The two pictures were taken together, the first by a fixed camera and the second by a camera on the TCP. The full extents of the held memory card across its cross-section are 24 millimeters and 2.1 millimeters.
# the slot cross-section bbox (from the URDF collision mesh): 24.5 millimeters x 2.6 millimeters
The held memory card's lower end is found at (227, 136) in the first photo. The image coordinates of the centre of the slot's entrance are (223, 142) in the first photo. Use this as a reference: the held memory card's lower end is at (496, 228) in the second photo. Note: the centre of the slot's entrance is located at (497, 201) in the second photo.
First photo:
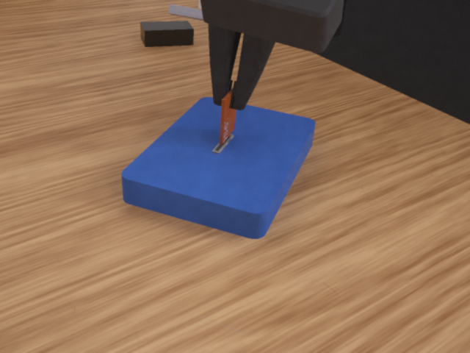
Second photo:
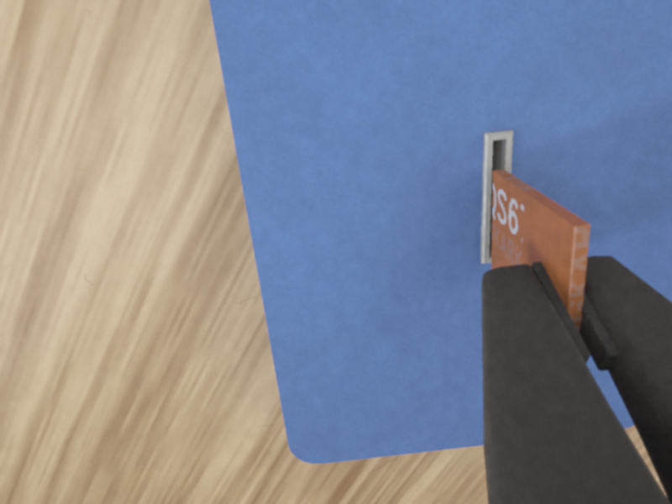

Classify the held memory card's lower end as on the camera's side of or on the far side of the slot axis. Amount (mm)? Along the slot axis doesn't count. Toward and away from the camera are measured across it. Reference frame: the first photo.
4.4 mm to the far side
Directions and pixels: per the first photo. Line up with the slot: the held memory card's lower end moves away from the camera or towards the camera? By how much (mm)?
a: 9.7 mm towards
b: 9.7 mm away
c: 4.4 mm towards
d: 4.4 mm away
c
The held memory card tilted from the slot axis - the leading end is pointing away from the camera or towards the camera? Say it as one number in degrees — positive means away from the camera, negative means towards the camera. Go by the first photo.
+1
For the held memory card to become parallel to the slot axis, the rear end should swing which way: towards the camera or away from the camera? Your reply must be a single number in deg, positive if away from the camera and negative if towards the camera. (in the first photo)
+1
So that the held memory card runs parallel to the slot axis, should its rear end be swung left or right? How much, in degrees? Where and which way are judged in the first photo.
0 degrees
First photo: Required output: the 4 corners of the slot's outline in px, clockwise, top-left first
(228, 134), (231, 134), (218, 151), (214, 150)
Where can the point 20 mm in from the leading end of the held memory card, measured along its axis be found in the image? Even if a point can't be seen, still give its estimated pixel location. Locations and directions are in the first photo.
(229, 109)
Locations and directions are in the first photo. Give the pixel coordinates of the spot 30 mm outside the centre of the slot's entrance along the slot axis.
(225, 100)
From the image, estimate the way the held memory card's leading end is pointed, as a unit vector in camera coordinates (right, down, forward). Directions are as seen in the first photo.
[-0.07, 0.83, 0.56]
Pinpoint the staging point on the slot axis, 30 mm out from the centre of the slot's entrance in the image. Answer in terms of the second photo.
(571, 264)
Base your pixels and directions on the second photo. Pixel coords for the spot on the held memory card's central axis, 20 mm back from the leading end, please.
(539, 270)
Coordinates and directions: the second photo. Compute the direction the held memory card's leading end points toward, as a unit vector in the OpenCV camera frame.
[-0.04, -0.38, 0.92]
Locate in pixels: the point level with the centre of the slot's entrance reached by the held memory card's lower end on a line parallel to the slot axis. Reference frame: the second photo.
(492, 224)
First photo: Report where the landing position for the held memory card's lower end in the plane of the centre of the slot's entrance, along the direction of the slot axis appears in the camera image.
(227, 139)
